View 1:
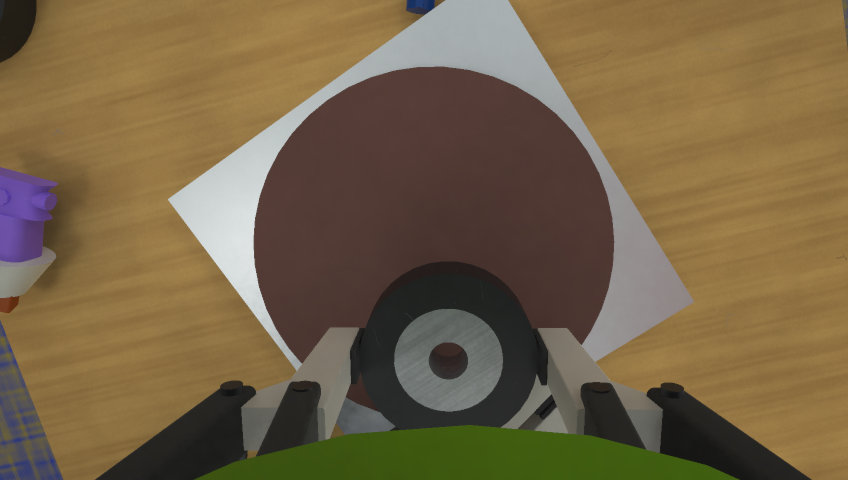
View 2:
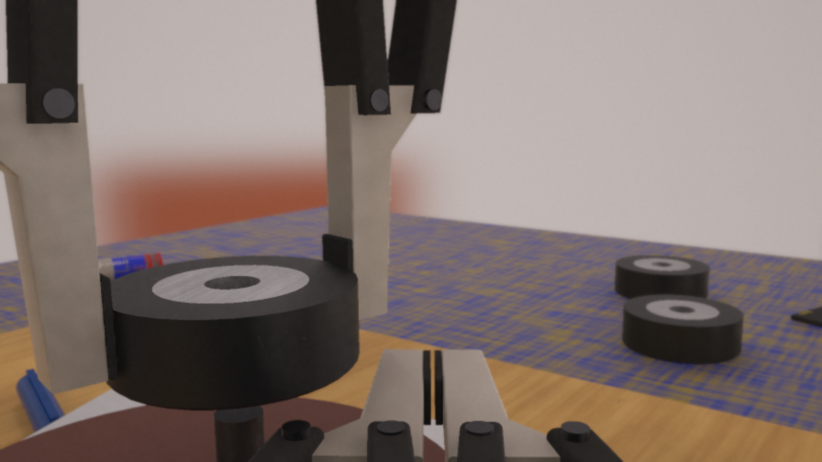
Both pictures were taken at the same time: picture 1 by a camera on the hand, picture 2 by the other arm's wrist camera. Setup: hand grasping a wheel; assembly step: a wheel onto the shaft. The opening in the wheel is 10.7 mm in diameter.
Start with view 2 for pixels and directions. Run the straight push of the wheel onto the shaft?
Yes. It's lined up and straight, so guide it straight on.
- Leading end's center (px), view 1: (448, 339)
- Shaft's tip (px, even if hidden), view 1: (447, 326)
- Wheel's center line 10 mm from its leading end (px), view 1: (448, 352)
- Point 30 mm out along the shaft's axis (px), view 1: (448, 364)
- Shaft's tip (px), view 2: (238, 412)
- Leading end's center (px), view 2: (236, 360)
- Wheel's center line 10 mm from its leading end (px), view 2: (234, 312)
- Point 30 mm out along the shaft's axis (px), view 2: (230, 266)
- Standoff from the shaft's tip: 11.0 mm
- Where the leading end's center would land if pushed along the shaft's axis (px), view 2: (239, 413)
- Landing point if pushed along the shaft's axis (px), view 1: (447, 327)
